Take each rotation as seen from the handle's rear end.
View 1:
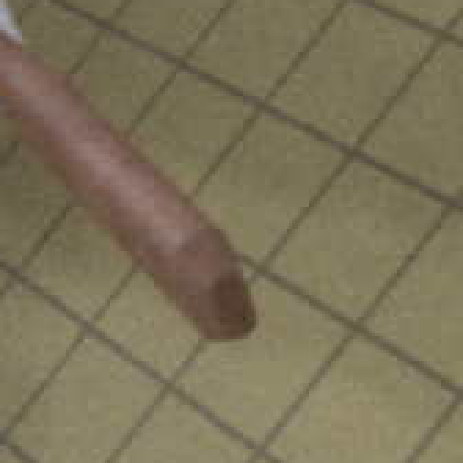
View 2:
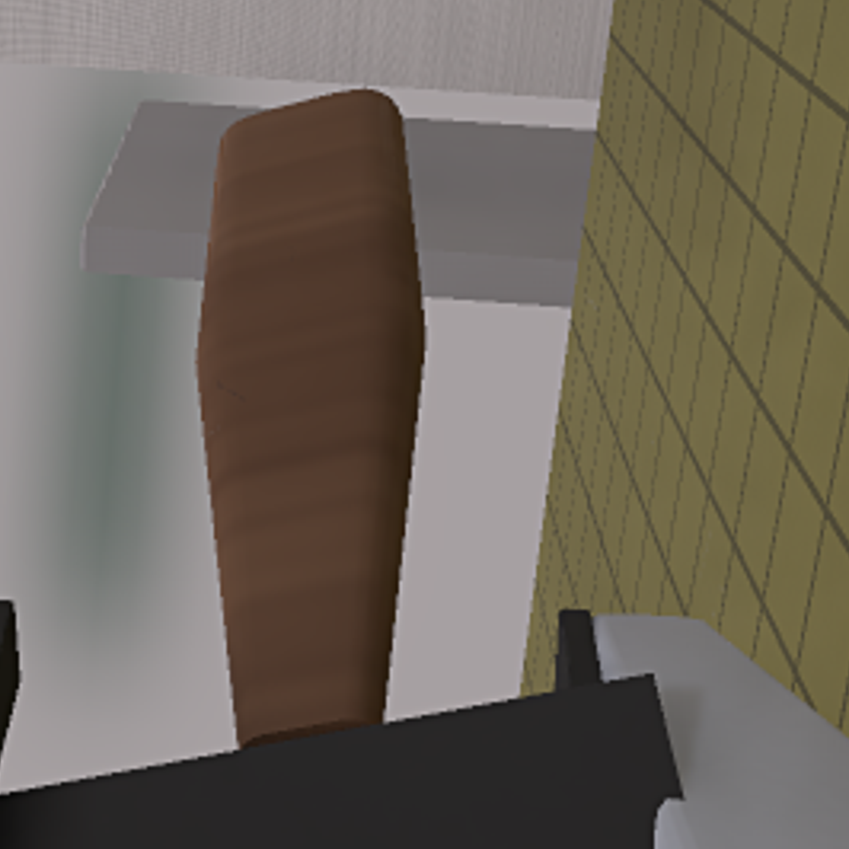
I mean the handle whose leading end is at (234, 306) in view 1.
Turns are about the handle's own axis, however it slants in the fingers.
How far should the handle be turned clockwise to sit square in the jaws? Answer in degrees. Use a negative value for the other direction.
14
